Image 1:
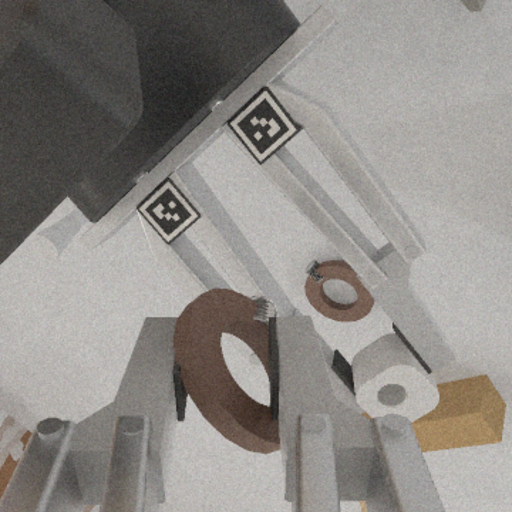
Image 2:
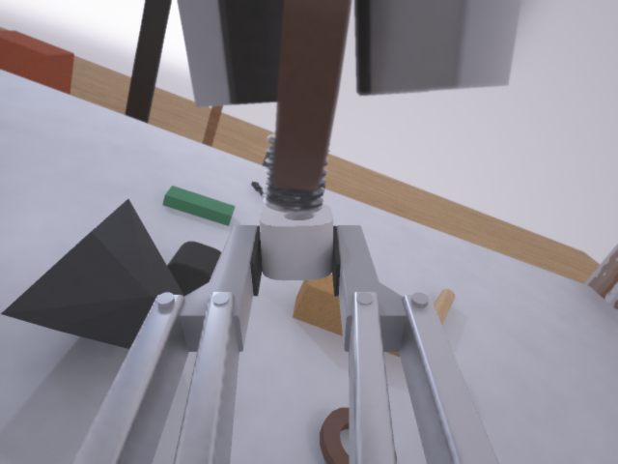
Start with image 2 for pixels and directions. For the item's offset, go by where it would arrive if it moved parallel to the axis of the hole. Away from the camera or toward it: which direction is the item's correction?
Away from the camera.
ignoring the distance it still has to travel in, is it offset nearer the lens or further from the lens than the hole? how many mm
nearer the lens, 69 mm
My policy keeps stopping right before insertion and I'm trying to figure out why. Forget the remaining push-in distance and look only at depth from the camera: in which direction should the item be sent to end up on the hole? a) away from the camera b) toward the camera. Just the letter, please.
a
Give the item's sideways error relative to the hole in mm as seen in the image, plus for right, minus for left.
-1 mm
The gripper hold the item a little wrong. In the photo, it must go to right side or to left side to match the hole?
Right side
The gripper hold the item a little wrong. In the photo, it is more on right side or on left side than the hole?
Left side
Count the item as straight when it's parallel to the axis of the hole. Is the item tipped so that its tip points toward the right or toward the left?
Its tip points toward the left.
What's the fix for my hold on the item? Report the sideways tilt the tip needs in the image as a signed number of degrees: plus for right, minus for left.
7°
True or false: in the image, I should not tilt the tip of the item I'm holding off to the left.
True
